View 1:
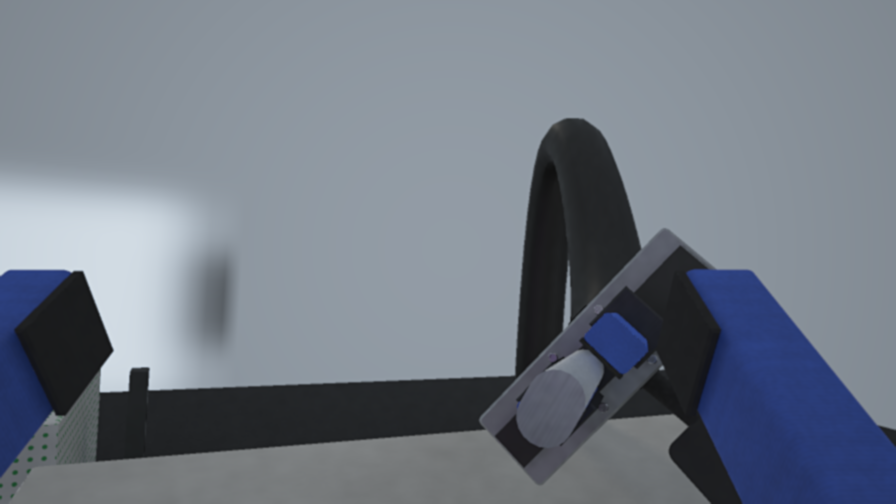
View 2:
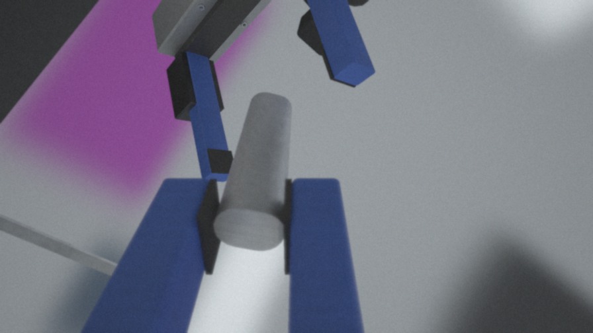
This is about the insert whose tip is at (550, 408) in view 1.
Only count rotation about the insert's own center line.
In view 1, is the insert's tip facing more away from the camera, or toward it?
toward

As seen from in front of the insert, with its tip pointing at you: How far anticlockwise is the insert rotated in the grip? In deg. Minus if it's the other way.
14

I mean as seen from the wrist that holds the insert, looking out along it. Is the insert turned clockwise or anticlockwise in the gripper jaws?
clockwise
